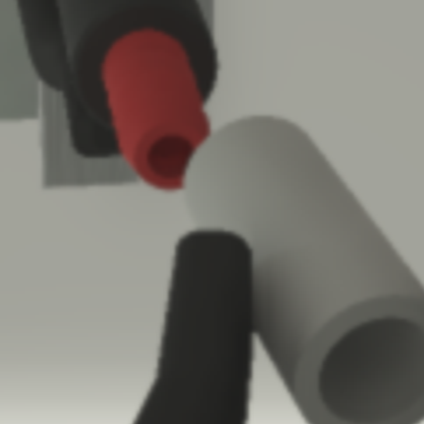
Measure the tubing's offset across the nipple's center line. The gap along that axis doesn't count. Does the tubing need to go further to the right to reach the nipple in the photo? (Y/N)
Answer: N
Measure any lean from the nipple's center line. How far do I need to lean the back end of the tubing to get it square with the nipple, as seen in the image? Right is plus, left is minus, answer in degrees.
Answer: -6°
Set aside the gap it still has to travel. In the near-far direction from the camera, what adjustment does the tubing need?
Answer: Move it nearer the camera.
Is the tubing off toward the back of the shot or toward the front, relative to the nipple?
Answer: Toward the back
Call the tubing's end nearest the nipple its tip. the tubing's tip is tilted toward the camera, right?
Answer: yes
